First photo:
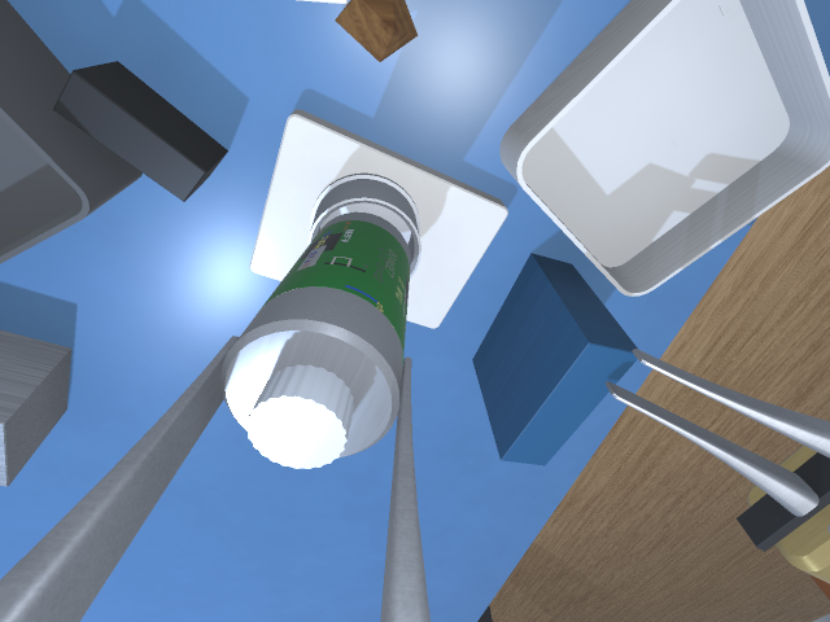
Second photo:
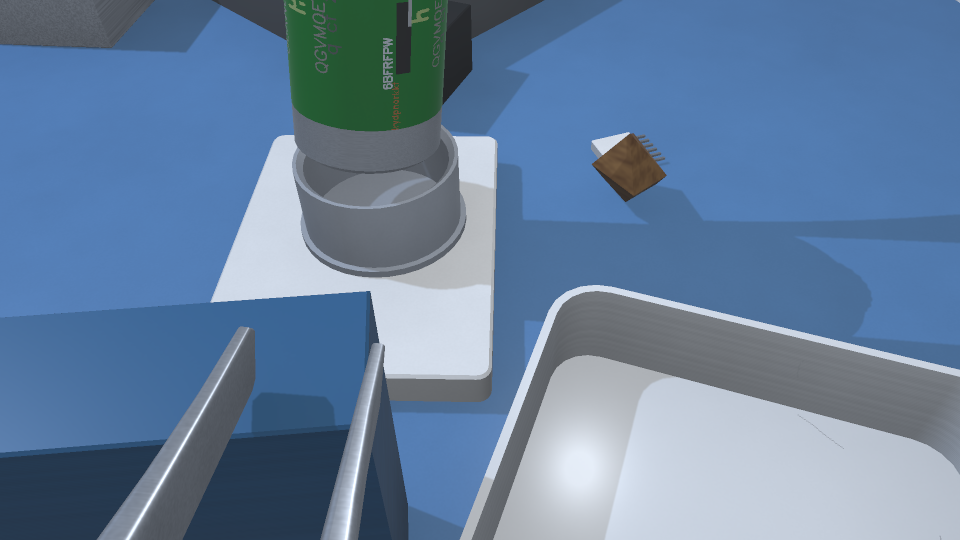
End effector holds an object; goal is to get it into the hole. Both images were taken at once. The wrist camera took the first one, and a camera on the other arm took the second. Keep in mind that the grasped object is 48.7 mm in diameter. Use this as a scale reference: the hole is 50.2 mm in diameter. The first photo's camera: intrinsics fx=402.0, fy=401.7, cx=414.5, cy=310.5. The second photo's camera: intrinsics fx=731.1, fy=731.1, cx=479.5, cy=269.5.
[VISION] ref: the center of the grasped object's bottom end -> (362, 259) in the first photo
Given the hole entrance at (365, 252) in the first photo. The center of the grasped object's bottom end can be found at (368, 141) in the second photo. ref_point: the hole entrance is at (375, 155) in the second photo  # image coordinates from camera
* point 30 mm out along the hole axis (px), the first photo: (364, 284)
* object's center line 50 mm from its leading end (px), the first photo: (344, 306)
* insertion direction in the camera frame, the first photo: [-0.08, -0.60, 0.80]
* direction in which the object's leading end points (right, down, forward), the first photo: [0.02, -0.48, 0.88]
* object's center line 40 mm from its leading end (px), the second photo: (367, 23)
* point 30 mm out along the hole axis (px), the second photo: (364, 77)
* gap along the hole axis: 5.0 mm
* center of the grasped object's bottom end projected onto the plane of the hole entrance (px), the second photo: (370, 153)
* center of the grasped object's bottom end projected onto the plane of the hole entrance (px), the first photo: (362, 254)
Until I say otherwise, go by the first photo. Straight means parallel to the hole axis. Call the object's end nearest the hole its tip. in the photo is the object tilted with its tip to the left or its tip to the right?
right
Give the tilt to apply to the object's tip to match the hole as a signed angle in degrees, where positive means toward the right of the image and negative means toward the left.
-6.7°
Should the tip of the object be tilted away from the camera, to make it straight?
No
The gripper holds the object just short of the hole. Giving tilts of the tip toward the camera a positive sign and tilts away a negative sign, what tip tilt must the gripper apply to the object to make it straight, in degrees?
+7.8°
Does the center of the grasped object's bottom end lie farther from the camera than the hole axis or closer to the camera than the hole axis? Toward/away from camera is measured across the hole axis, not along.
farther
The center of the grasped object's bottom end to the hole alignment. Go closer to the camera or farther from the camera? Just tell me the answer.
closer
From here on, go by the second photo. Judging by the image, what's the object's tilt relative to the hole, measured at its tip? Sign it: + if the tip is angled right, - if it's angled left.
-7.0°
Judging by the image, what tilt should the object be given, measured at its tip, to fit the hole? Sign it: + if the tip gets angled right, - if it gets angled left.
7.0°
